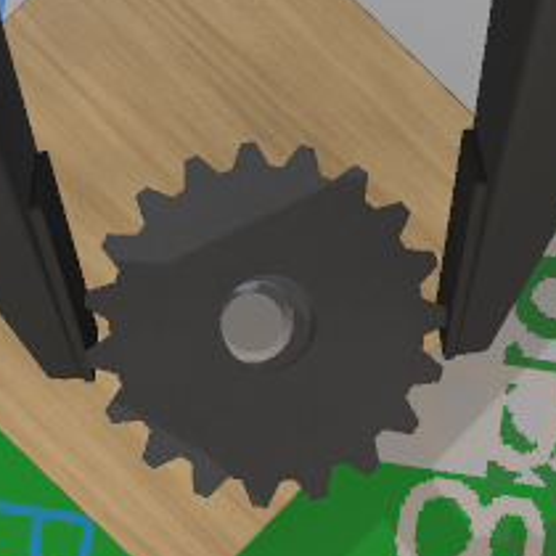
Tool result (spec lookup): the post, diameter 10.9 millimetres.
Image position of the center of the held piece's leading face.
(265, 323)
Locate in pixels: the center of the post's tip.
(252, 322)
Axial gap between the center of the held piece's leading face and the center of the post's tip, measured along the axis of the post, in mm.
Unclear from nearly end-on: probably 3 to 19 mm. A side view would help.
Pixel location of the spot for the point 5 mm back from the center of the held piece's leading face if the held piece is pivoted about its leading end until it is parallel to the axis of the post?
(264, 324)
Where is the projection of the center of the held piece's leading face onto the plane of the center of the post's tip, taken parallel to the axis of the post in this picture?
(268, 318)
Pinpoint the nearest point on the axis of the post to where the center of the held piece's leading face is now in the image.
(248, 327)
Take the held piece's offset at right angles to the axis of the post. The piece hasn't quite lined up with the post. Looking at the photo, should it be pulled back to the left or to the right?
It should be pulled back to the left.
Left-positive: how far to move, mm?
2 mm
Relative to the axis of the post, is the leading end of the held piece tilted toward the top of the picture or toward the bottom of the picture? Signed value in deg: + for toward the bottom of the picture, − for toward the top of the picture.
3
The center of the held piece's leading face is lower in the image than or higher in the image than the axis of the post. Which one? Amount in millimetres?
0 mm
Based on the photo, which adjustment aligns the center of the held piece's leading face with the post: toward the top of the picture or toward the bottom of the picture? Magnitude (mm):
0 mm
